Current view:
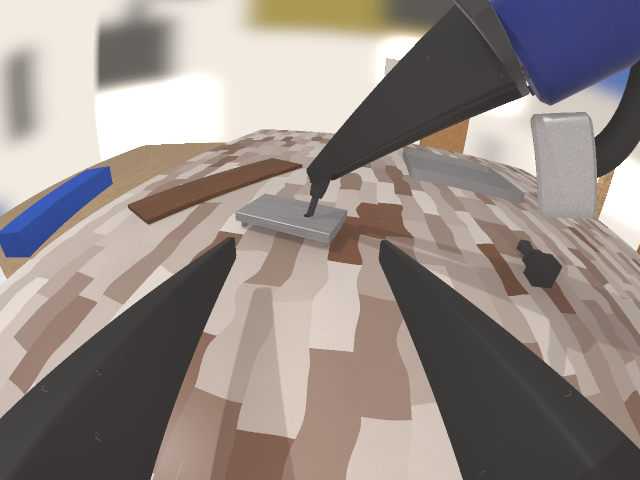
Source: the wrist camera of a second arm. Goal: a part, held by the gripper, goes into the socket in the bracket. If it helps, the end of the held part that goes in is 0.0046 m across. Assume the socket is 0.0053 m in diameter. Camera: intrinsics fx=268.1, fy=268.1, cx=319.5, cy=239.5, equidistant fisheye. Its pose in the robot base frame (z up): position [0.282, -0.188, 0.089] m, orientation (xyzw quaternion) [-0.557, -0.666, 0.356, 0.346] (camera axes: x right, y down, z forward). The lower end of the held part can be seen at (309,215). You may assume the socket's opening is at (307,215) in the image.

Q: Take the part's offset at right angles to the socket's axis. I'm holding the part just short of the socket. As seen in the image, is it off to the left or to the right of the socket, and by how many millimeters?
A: To the right, 2 mm
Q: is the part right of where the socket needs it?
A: yes
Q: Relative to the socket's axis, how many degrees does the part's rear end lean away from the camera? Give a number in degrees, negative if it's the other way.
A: 15
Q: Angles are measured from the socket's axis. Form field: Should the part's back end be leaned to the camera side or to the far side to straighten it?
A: The back end should be leaned 15° to the camera side.
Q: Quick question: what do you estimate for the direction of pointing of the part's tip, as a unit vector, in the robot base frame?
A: [0.29, -0.22, -0.93]
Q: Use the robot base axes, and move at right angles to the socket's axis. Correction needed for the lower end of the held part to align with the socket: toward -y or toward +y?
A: -y
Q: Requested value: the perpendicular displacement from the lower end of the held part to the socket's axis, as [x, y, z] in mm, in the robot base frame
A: [-3.3, -2.1, 0.0]
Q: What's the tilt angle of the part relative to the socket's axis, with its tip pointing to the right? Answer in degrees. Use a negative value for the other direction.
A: -15
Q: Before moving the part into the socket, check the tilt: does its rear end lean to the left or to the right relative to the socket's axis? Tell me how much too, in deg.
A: right, 15°
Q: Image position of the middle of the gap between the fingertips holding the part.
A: (319,175)
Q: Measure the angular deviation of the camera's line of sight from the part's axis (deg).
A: 80°
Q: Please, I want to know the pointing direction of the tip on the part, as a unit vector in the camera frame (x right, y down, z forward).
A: [-0.31, 0.92, 0.24]
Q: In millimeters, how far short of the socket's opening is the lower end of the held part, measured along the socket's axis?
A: 2 mm
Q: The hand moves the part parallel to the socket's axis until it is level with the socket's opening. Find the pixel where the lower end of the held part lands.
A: (309,218)
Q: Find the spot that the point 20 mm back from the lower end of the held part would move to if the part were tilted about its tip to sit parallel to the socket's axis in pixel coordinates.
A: (311,186)
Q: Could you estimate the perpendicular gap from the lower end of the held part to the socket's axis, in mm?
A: 4 mm
